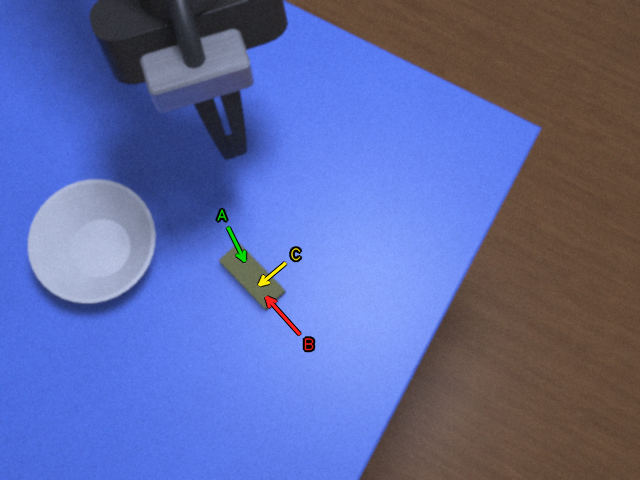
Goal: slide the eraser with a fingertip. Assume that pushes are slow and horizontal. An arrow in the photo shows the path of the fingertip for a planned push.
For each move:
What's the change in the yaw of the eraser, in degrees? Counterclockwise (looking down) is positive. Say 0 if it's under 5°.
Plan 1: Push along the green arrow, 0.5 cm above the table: 0
